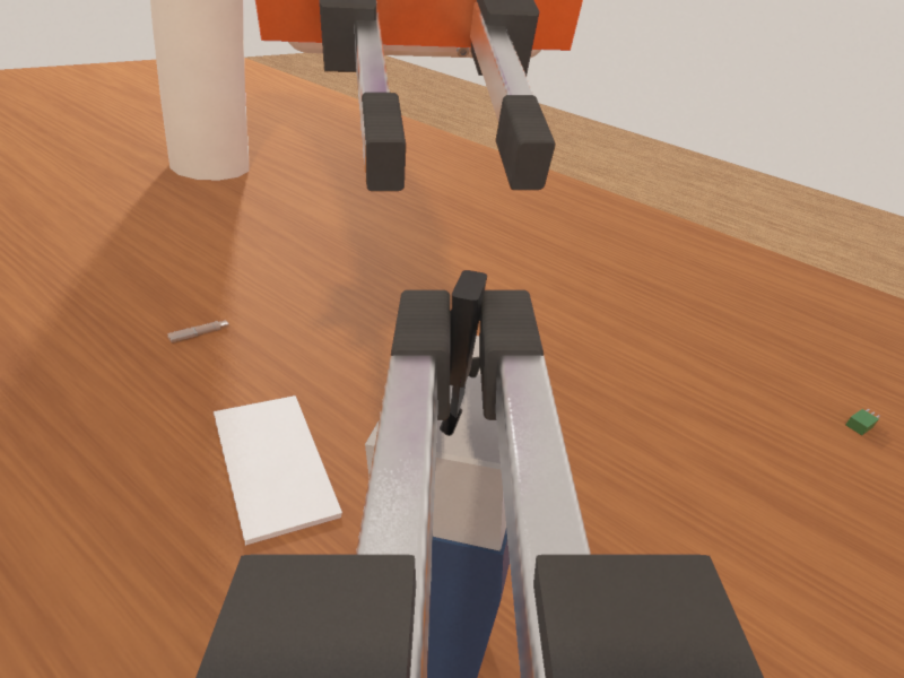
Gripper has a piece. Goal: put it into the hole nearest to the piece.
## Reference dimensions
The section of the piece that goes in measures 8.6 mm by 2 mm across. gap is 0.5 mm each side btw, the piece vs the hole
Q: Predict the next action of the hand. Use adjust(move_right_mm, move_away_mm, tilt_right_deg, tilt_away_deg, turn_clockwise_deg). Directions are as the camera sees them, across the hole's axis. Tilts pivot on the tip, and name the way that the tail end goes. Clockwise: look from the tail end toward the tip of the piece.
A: adjust(-1.5, 1.1, -5, 2, 2)
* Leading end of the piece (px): [456, 405]
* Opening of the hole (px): [450, 420]
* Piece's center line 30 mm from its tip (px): [469, 292]
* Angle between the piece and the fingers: 86°
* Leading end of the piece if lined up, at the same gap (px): [450, 402]
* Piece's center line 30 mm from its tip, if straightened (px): [455, 289]
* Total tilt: 6°
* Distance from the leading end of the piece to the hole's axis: 1.9 mm
